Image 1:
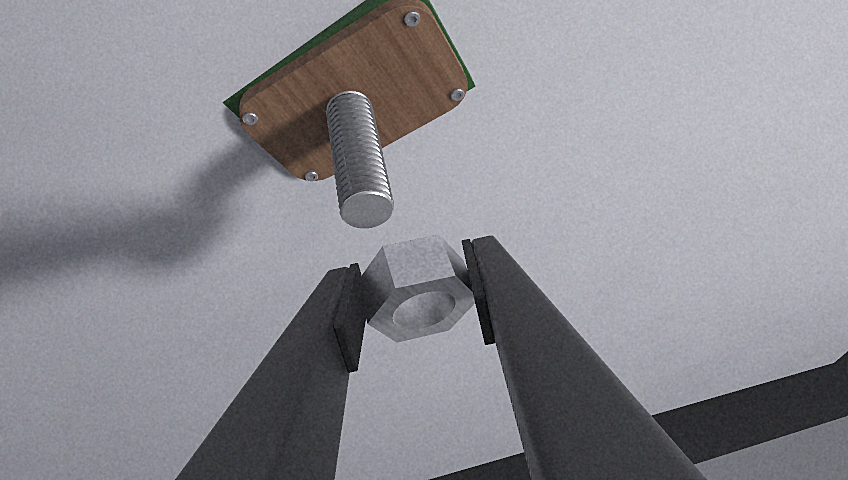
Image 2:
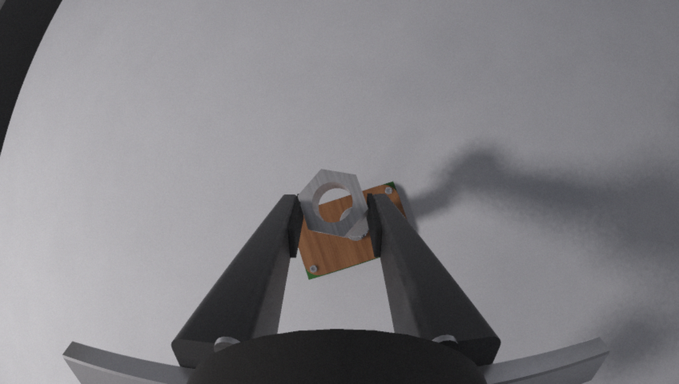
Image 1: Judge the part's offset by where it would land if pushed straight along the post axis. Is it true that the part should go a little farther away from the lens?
No
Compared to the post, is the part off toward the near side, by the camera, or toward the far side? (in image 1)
Toward the far side, 4.3 mm.
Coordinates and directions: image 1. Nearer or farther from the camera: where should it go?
nearer
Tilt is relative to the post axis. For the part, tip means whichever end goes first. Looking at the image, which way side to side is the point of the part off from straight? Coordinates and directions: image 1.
Left
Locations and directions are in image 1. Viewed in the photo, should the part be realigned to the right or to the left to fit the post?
Left
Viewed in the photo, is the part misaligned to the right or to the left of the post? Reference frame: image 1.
Right
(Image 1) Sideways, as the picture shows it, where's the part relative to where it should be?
Too far right
